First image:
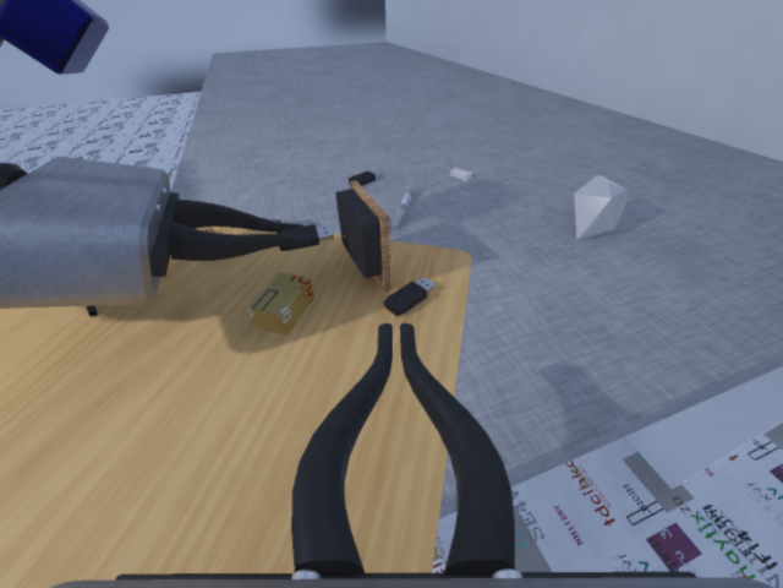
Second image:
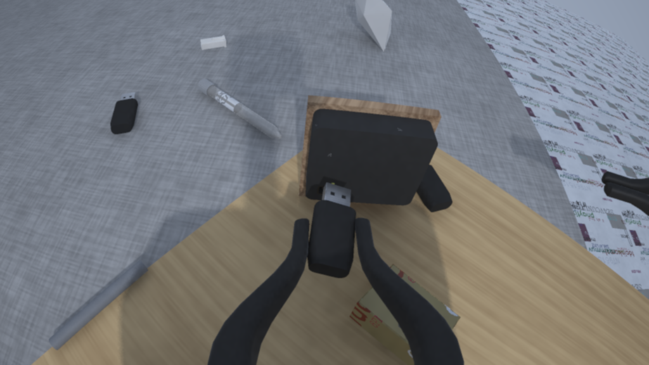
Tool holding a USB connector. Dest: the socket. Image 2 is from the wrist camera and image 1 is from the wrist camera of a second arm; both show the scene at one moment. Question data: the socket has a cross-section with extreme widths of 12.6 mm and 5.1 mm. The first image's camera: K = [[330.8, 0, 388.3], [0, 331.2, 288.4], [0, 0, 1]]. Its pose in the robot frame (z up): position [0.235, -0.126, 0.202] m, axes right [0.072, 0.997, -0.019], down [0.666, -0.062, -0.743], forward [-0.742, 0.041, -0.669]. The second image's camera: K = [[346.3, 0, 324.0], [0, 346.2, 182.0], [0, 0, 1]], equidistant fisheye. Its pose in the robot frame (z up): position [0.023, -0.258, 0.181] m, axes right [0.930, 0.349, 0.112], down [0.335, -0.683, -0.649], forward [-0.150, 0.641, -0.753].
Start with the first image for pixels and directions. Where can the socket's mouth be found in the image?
(345, 242)

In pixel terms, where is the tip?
(332, 231)

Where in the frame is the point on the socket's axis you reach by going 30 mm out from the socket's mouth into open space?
(310, 251)

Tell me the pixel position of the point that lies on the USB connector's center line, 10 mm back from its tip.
(319, 233)

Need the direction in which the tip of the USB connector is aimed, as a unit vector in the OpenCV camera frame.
[0.95, -0.23, 0.23]

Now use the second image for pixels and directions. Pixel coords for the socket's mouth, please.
(331, 190)

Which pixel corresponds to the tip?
(337, 188)

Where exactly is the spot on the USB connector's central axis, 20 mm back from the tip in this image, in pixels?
(333, 224)

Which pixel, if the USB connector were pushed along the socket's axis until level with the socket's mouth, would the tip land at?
(336, 172)

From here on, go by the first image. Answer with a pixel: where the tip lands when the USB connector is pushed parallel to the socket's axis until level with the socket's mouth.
(344, 228)

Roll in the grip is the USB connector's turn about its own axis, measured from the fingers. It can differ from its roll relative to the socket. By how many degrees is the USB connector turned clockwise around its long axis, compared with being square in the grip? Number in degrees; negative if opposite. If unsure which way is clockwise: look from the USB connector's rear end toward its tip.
20

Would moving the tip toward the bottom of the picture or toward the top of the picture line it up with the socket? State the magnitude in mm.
11 mm down

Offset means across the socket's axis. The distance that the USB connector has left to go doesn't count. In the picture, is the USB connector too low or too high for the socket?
It's too high in the picture.

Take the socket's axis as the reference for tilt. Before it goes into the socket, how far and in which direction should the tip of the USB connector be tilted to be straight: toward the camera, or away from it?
5° away from the camera

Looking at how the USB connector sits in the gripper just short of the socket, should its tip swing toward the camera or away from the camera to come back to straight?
Its tip should swing 5° away from the camera.

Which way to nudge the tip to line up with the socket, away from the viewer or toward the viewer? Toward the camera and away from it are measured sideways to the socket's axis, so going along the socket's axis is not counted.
away

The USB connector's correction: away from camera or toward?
Away from the camera.

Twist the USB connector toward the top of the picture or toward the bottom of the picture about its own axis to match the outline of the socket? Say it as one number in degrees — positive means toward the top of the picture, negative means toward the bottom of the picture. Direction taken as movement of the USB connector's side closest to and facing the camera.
13
